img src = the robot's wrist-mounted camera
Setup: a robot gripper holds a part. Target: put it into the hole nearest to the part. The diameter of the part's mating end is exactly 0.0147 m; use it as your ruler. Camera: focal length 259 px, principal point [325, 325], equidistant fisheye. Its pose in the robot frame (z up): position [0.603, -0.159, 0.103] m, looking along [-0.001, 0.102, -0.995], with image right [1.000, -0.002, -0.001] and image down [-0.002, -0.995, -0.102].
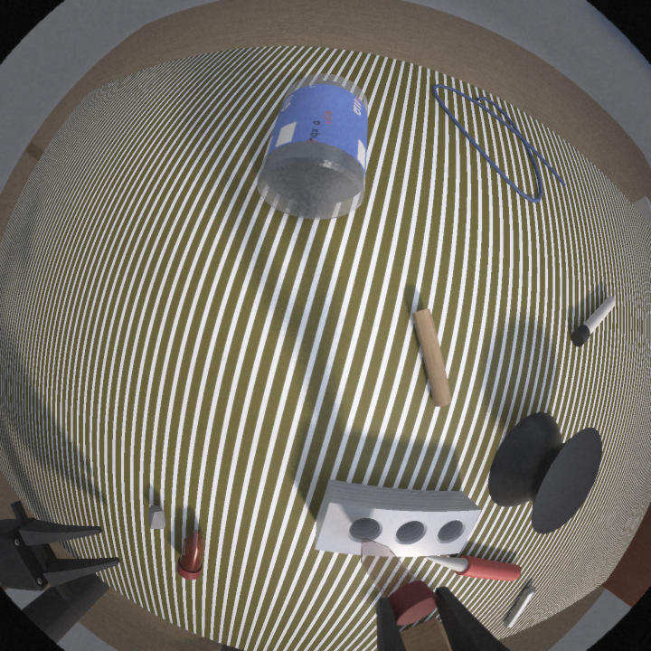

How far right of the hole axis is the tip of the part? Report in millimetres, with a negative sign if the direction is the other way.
-1.2

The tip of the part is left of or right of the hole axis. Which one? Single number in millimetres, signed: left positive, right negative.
1.2

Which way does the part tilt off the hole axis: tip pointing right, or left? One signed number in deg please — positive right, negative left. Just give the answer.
-15

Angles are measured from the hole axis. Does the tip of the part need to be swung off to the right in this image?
Yes.

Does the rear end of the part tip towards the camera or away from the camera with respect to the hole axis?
Away

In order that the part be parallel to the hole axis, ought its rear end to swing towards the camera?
Yes

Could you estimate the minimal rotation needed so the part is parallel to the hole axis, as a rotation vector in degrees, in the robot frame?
[-1, -16, 0]

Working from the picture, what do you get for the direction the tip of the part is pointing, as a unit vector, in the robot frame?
[-0.28, 0.02, -0.96]

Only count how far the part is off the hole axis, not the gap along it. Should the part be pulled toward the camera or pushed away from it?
pulled

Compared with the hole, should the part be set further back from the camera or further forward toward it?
Further forward

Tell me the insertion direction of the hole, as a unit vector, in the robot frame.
[0.00, 0.00, -1.00]

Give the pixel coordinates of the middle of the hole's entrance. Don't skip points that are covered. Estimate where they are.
[364, 530]

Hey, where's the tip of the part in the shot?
[364, 540]

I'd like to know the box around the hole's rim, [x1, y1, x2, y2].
[349, 519, 380, 541]

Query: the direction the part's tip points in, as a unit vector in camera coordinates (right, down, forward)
[-0.28, 0.08, 0.96]

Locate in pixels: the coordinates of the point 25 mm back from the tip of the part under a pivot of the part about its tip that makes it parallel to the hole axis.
[371, 574]

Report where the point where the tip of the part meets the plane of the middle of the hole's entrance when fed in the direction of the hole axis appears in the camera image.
[363, 537]
